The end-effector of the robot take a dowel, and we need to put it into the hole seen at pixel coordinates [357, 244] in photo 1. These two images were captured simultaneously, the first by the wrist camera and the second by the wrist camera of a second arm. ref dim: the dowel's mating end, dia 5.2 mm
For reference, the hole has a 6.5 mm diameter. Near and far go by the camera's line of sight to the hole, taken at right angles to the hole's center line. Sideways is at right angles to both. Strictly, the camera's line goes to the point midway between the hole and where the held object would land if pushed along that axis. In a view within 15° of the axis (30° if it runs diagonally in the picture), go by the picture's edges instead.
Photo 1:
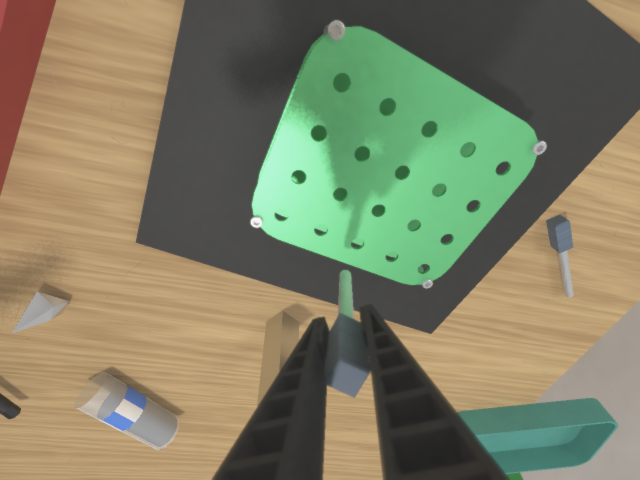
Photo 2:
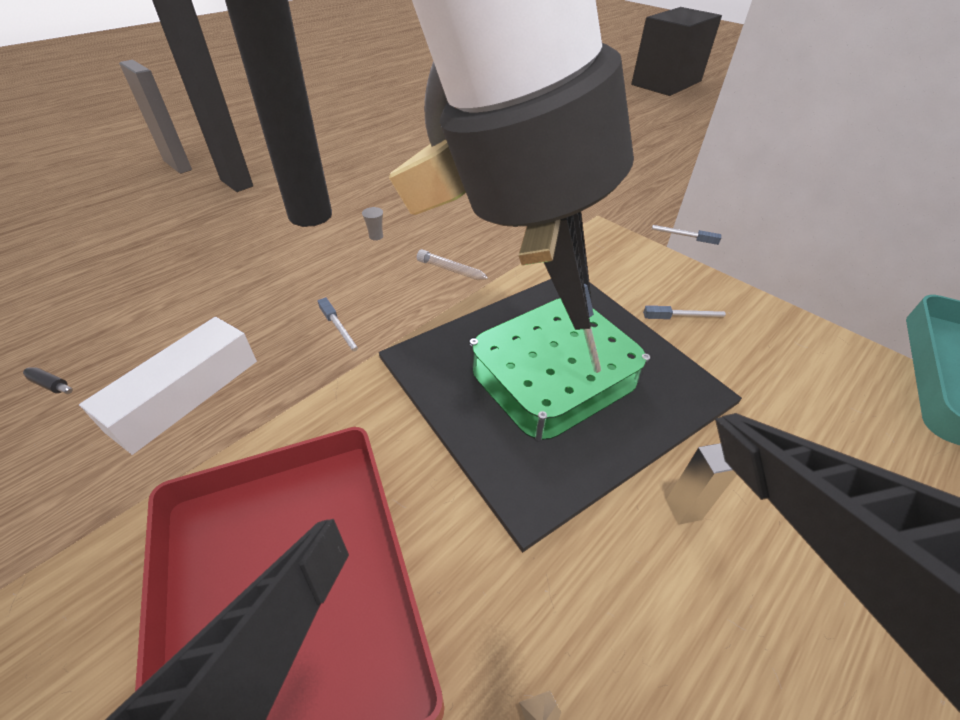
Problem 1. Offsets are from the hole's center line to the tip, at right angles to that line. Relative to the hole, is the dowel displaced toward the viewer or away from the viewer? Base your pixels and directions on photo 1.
Away from the viewer

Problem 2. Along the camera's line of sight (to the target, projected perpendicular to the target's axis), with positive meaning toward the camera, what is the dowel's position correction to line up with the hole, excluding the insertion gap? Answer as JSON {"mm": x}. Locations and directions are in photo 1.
{"mm": 2}

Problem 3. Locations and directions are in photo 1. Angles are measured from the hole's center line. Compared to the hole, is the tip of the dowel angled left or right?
Right.

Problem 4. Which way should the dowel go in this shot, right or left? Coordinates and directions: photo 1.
It should go right.

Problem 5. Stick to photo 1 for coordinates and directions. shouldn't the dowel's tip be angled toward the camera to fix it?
yes

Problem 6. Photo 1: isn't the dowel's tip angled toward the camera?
no
